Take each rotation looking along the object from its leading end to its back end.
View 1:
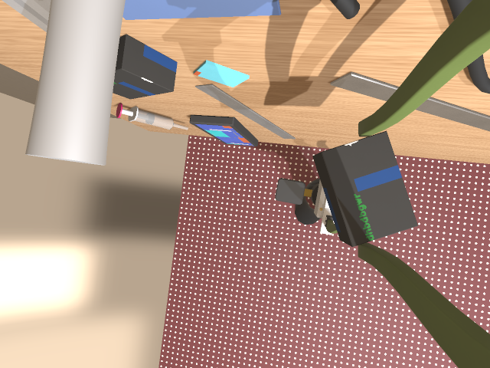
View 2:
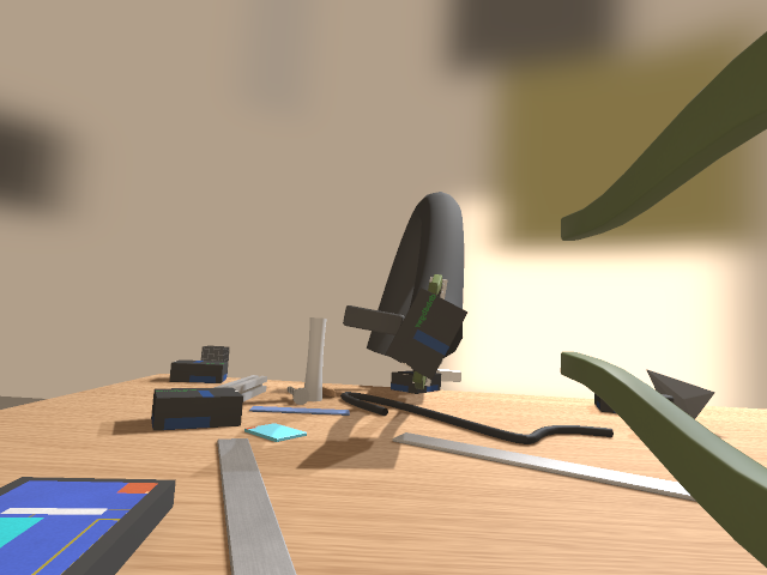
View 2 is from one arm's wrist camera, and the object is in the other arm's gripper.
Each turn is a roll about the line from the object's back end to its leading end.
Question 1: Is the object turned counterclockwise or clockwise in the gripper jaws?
Clockwise
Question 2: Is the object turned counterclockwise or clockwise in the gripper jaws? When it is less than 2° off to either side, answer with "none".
Clockwise
